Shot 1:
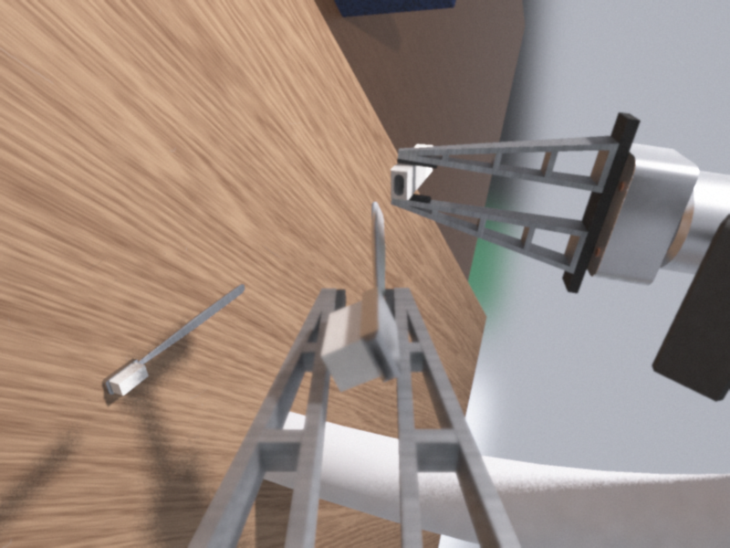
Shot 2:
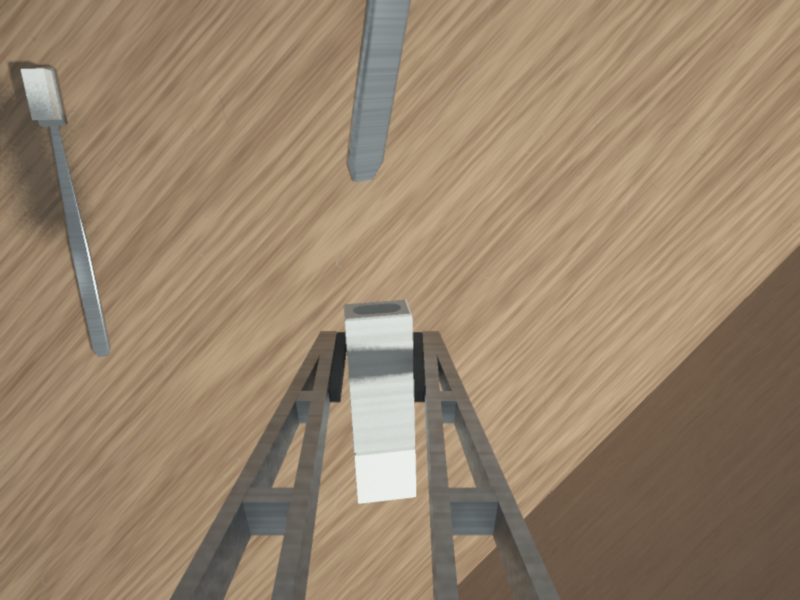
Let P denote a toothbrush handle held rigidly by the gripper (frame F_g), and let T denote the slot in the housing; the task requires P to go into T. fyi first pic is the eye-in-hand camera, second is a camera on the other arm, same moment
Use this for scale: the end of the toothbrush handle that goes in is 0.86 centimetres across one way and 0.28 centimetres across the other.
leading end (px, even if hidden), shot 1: (377, 208)
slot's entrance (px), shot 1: (398, 185)
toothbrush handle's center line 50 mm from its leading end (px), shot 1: (378, 237)
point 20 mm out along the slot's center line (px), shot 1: (386, 198)
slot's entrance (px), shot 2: (376, 308)
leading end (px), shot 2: (362, 178)
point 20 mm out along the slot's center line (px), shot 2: (372, 224)
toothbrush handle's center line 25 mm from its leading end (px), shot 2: (380, 58)
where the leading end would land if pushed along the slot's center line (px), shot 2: (369, 307)
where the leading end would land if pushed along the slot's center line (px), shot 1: (396, 188)
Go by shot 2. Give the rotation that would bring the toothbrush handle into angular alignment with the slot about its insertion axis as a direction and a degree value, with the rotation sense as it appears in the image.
clockwise 25.3 deg
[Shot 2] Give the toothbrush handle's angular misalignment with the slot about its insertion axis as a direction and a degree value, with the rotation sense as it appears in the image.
anticlockwise 25.3 deg
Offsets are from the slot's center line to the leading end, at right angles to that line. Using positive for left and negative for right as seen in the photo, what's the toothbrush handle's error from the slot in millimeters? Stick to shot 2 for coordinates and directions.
+2 mm
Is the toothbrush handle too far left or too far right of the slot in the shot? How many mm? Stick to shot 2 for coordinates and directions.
Left, 2 mm
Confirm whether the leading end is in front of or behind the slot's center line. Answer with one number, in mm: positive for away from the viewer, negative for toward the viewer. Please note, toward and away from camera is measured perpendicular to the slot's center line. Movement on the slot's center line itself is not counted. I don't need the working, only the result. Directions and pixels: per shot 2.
1
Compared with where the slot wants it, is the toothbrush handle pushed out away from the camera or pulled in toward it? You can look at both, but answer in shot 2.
Pushed out
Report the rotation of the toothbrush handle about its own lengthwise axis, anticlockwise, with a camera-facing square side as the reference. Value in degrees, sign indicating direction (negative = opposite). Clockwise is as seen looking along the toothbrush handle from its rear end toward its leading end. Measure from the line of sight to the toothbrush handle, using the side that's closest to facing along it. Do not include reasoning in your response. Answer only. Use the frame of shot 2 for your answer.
32.8
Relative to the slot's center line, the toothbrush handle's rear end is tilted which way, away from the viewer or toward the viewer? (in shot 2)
toward
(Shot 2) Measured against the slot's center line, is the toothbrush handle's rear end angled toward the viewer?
yes
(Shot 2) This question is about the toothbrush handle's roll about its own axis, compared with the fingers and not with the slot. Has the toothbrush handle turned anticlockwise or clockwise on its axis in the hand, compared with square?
anticlockwise
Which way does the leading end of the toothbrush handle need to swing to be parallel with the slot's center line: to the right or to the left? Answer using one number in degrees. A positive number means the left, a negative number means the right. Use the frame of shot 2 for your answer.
-10.4
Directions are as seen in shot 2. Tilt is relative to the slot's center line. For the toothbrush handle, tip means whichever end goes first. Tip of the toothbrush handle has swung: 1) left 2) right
1
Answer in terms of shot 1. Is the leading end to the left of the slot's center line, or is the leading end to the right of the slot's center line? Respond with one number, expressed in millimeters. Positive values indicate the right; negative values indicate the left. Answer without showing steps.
-1
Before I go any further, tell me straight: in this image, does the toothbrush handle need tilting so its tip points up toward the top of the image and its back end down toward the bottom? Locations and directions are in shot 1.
Yes
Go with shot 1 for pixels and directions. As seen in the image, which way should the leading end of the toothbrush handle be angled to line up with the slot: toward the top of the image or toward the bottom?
top
